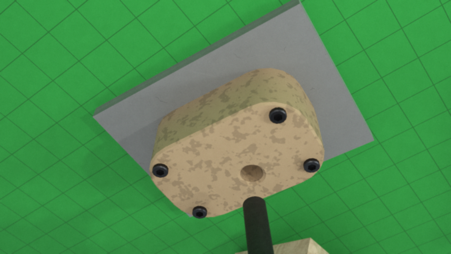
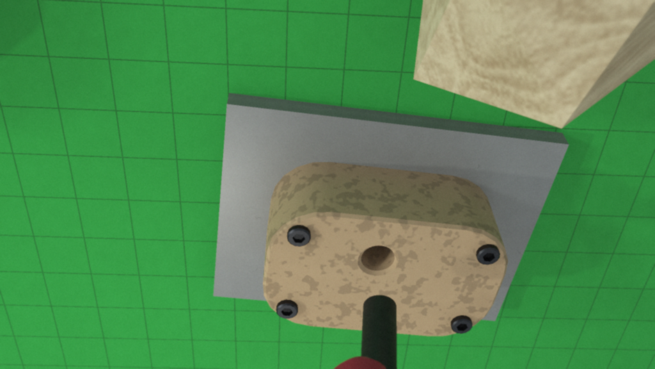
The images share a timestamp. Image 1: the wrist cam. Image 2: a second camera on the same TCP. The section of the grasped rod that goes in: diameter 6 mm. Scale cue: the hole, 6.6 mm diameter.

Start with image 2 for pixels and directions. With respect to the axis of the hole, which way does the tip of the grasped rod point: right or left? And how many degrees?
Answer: 6° right
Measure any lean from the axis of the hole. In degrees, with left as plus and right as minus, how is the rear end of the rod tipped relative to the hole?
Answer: +6°
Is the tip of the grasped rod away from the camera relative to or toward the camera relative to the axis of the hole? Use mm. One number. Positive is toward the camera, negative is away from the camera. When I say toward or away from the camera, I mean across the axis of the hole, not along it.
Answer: -0.2
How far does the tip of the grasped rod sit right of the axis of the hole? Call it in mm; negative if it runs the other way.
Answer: -0.7
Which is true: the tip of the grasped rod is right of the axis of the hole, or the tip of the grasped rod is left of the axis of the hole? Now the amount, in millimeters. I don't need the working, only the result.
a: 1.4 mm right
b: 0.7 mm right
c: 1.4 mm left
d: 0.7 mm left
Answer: d
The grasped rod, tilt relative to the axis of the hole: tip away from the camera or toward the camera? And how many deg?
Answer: 0°
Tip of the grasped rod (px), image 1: (254, 205)
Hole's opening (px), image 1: (251, 175)
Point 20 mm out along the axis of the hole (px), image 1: (253, 231)
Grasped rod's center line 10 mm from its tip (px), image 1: (258, 233)
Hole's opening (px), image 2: (378, 260)
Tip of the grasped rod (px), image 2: (379, 306)
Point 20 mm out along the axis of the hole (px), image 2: (387, 340)
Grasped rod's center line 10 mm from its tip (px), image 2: (379, 350)
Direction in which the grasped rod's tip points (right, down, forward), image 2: [0.07, -0.60, 0.79]
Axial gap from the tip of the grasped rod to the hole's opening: 11.9 mm
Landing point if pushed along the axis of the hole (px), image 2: (374, 261)
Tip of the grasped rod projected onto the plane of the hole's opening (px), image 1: (252, 173)
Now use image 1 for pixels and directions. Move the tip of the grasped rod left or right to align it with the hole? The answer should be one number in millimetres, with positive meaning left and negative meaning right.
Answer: 0.3
